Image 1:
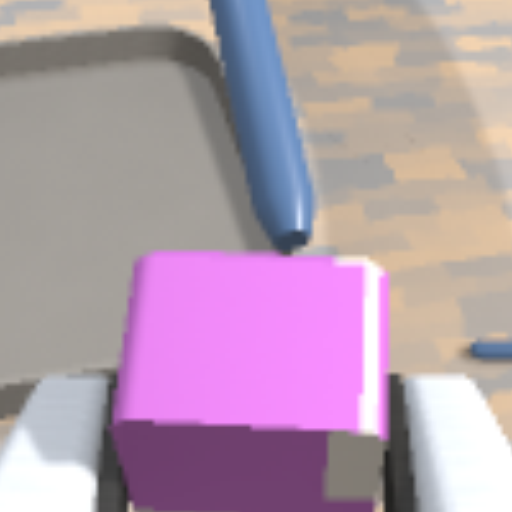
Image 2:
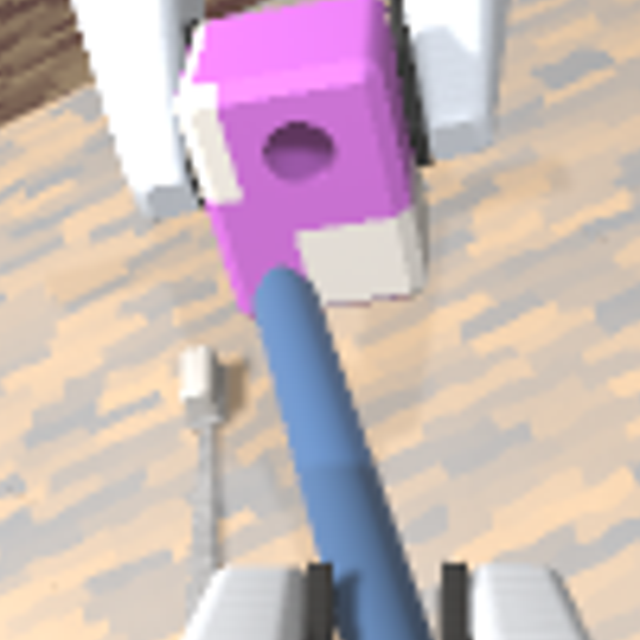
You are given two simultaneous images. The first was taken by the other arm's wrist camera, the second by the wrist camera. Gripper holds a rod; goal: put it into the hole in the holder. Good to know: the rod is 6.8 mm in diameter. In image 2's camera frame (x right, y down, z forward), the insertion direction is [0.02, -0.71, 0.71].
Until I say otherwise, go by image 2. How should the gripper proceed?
Tilt the rod's rear end 11 degrees to the left and 10 degrees further from the camera, pivoting on its tip. Move the rod 9 mm nearer to the camera. Then guide it straight in.
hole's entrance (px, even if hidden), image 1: [252, 297]
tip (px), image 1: [291, 240]
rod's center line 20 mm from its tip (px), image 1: [258, 91]
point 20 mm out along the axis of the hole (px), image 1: [266, 135]
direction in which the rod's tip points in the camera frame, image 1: [0.18, 0.90, -0.40]
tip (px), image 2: [280, 283]
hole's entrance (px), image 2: [299, 153]
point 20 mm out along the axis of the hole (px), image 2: [286, 259]
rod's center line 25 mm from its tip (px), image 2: [317, 408]
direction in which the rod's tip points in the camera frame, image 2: [-0.19, -0.59, 0.79]
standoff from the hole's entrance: 12 mm
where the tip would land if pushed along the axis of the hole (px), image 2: [288, 218]
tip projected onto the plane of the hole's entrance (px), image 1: [285, 342]
